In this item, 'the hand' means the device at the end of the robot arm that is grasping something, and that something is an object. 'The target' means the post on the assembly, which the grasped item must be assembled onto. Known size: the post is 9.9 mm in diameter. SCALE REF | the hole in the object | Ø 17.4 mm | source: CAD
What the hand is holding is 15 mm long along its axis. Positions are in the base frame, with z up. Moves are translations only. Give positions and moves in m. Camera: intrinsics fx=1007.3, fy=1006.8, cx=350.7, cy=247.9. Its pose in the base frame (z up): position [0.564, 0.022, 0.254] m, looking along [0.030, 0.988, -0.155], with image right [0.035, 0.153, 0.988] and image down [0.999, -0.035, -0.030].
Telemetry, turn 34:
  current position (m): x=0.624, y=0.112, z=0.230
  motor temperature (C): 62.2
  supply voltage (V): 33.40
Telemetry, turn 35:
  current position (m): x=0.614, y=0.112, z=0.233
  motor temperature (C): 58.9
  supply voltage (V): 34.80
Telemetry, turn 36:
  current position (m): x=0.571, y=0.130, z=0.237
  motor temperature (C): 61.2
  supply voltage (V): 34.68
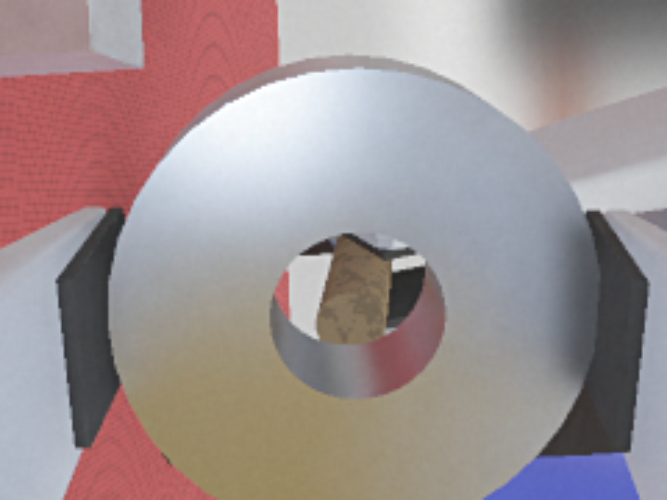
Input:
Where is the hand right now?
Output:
x=0.571, y=0.130, z=0.237
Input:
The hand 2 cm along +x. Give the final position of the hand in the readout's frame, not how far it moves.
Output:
x=0.591, y=0.130, z=0.237
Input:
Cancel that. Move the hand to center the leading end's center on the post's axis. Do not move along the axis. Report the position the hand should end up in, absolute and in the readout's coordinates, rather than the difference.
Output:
x=0.587, y=0.135, z=0.234
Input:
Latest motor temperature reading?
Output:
61.2 C
